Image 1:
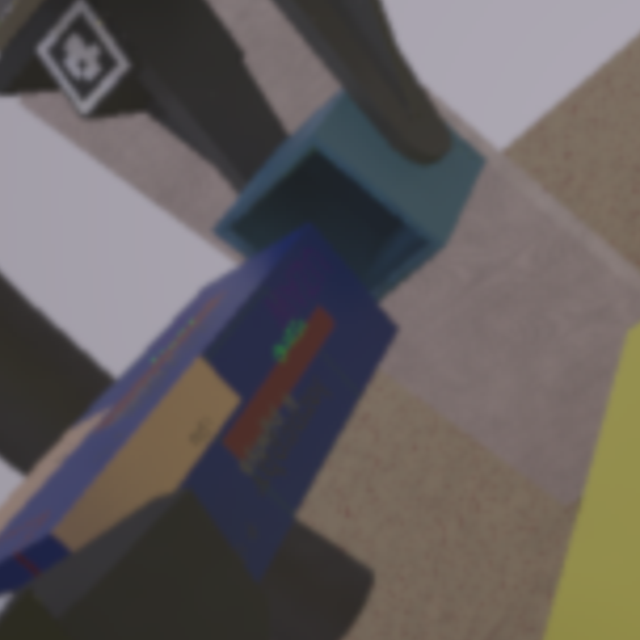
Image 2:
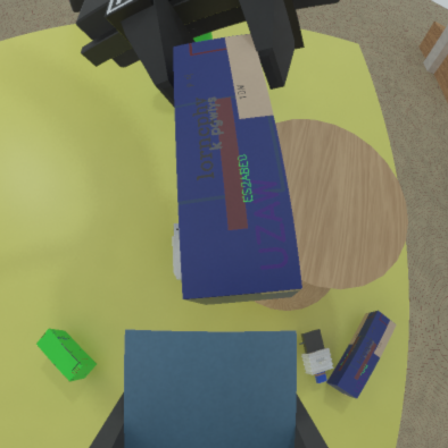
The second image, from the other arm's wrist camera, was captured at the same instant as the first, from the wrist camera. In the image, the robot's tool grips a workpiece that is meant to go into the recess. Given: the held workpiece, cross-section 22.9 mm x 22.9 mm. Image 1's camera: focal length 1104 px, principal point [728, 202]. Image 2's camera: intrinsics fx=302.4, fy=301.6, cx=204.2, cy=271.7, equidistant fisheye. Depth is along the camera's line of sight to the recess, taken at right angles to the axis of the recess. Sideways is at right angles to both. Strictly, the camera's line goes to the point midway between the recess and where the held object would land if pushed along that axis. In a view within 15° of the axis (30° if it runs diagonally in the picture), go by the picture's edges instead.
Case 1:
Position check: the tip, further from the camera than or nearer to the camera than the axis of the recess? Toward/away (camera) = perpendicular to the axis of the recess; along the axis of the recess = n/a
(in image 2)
Further

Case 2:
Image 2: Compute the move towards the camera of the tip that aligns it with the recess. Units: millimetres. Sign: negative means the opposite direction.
+4.7

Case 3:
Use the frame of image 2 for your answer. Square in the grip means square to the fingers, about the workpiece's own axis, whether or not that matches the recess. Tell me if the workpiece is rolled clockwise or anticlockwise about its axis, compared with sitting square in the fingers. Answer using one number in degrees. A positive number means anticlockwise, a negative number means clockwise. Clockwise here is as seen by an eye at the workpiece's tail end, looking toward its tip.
+11

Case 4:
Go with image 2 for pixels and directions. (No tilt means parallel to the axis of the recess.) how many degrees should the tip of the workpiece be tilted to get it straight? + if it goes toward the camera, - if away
+4°

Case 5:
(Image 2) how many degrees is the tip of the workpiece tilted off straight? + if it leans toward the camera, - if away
-4°

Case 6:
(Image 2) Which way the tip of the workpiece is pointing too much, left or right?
It points too much to the right.

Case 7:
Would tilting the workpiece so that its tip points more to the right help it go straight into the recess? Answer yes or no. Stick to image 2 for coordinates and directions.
no

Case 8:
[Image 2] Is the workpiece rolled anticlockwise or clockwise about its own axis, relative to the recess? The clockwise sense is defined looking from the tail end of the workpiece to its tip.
Clockwise

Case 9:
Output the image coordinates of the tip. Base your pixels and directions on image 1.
[302, 307]

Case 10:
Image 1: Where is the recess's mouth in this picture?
[328, 238]

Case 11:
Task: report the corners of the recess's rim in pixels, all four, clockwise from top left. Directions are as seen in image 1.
[228, 232], [314, 150], [428, 245], [340, 319]

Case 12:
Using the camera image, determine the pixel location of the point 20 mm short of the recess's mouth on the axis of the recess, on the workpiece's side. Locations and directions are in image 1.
[283, 309]

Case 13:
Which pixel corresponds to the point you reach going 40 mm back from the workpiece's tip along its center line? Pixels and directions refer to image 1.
[191, 459]

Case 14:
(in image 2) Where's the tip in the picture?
[245, 298]

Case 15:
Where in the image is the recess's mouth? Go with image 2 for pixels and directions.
[210, 334]

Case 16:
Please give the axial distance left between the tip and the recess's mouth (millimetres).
8.1 mm

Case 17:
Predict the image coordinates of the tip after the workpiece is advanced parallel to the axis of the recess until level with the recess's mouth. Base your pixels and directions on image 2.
[246, 334]

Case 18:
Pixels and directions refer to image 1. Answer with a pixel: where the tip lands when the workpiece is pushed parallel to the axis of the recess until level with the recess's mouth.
[320, 279]
